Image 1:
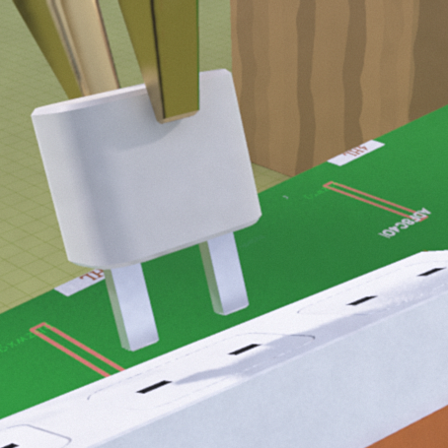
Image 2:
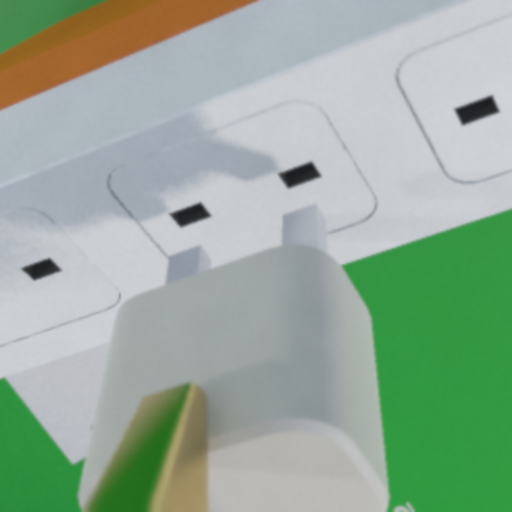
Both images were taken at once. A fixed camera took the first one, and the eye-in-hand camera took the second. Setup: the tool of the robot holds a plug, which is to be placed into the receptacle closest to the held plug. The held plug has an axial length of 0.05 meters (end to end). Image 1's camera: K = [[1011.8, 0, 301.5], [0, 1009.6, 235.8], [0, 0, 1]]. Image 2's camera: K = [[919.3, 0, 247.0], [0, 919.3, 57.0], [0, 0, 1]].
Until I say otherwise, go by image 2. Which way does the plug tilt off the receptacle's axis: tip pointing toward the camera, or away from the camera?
away

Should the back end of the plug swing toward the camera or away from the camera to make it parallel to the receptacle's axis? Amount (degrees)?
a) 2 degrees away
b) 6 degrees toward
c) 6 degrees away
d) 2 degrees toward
c
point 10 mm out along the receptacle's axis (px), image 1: x=187, y=321
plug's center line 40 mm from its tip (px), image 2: x=235, y=440
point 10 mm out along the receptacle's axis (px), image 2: x=245, y=238

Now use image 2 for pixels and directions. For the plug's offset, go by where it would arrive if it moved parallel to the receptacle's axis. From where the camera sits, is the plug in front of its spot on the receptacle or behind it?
behind

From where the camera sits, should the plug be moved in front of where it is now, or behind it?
in front
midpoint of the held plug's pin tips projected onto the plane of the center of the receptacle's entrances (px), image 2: x=245, y=198
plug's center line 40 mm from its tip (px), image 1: x=143, y=137

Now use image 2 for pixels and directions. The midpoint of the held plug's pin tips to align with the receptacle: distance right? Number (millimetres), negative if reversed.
-0.2
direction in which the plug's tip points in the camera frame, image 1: [0.20, 0.96, 0.21]
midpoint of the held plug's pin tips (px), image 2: x=246, y=235
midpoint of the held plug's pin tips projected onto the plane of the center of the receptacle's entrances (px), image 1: x=199, y=367

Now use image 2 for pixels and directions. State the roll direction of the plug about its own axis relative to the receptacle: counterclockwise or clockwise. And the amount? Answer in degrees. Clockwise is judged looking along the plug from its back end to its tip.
0 degrees
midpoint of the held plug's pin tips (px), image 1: x=187, y=327
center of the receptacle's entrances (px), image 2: x=244, y=195
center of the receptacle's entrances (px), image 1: x=200, y=367
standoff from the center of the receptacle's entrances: 8.7 mm

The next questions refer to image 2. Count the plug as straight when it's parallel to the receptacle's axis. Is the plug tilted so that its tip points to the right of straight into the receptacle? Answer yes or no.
yes
